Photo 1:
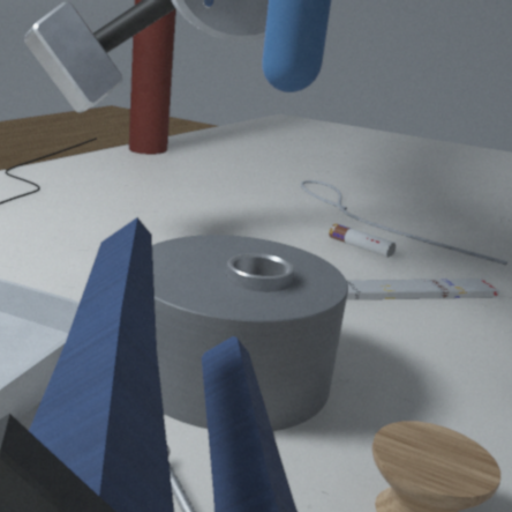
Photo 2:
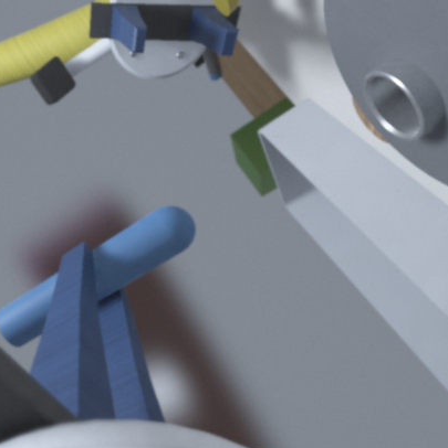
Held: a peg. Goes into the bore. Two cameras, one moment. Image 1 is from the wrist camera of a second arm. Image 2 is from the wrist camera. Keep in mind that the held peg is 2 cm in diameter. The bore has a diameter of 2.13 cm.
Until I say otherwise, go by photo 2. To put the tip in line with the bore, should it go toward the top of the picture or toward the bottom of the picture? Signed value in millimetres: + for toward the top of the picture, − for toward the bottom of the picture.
-3.7
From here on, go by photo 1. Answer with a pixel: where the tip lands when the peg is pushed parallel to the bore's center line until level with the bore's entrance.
(265, 272)
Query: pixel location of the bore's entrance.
(260, 264)
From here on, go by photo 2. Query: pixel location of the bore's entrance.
(390, 107)
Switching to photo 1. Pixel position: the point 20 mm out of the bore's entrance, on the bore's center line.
(266, 216)
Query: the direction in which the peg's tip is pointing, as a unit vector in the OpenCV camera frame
[-0.02, 0.91, 0.41]
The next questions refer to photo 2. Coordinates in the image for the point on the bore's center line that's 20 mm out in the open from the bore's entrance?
(326, 146)
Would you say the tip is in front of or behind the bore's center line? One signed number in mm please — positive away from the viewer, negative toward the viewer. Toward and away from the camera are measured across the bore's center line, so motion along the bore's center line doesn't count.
+7.4
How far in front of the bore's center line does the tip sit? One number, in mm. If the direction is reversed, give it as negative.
-7.4
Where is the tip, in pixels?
(191, 217)
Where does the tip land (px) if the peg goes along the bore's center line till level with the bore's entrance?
(374, 104)
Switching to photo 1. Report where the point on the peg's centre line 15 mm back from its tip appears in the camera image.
(294, 46)
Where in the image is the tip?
(288, 91)
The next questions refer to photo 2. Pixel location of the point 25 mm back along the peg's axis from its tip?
(137, 250)
